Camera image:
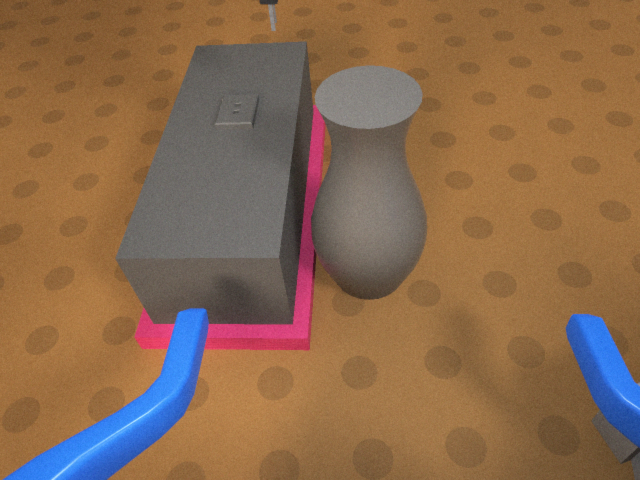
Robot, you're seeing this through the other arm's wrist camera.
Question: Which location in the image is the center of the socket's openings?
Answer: [236, 108]
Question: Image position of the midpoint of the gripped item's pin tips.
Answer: [274, 25]
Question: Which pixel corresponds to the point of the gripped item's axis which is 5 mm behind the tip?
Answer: [272, 9]
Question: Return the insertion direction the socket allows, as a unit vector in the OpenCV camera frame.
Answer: [0.07, 0.65, 0.76]
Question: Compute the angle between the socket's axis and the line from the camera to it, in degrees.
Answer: 56 degrees
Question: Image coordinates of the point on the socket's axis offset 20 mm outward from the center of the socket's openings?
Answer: [222, 46]
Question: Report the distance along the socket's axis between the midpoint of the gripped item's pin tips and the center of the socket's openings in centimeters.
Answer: 2.22 cm
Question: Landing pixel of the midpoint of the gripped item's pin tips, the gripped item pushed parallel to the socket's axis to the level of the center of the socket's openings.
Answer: [284, 95]
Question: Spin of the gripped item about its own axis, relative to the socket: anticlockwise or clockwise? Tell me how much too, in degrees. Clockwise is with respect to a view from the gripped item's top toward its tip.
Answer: 0 degrees
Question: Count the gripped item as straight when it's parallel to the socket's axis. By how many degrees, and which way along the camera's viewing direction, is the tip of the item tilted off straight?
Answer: 7° away from the camera
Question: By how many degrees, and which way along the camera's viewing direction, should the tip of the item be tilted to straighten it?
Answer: 7° toward the camera
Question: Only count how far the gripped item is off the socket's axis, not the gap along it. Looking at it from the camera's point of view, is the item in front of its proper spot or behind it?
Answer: behind
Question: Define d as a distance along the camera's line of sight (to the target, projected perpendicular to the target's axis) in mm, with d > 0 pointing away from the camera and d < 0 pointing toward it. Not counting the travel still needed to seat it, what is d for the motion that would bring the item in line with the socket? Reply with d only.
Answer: -2.6
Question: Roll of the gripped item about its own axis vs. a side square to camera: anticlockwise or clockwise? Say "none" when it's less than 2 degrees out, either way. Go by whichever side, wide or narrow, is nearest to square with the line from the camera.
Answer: clockwise
